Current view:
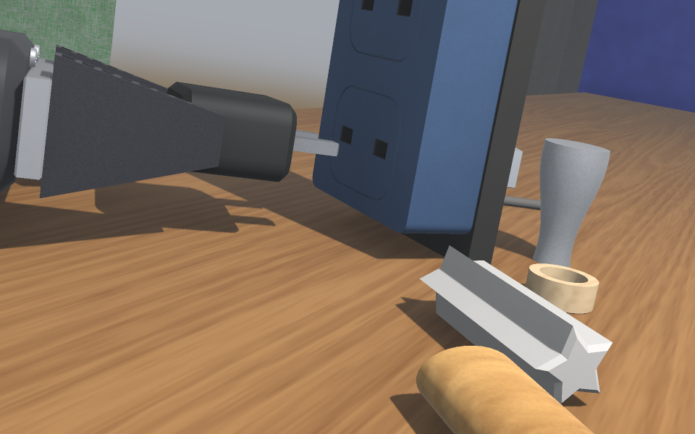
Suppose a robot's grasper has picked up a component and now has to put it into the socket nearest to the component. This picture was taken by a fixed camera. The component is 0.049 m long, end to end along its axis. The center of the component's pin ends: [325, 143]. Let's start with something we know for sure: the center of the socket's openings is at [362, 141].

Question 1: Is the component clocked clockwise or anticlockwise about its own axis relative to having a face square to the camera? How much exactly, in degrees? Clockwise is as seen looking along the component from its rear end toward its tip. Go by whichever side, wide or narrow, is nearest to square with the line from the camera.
Clockwise, 5 deg
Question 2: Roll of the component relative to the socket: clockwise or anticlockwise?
Anticlockwise
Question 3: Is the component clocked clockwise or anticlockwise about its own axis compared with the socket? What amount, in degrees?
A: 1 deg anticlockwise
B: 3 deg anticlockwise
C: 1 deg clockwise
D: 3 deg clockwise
B
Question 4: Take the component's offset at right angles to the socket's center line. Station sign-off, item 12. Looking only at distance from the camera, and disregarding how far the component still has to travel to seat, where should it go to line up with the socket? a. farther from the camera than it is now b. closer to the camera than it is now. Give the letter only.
b
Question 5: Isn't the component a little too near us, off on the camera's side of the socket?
No
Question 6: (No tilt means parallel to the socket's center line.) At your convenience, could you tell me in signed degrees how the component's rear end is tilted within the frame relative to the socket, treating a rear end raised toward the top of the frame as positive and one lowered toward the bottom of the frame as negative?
+3°
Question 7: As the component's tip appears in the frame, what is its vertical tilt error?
Tip tilted down
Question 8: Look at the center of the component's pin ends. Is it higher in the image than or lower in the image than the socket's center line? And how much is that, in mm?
Lower, 1.6 mm
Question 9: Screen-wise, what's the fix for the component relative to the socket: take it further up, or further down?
Take it further up on the screen.
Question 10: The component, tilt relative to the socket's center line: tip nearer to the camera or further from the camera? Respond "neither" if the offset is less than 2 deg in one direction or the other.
Nearer
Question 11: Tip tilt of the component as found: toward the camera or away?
As found, the tip is tilted 11° toward the camera.
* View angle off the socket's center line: 59 deg
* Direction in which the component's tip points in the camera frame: [0.94, 0.10, 0.34]
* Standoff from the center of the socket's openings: 12.1 mm
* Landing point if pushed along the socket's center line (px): [358, 146]
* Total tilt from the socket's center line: 11 deg
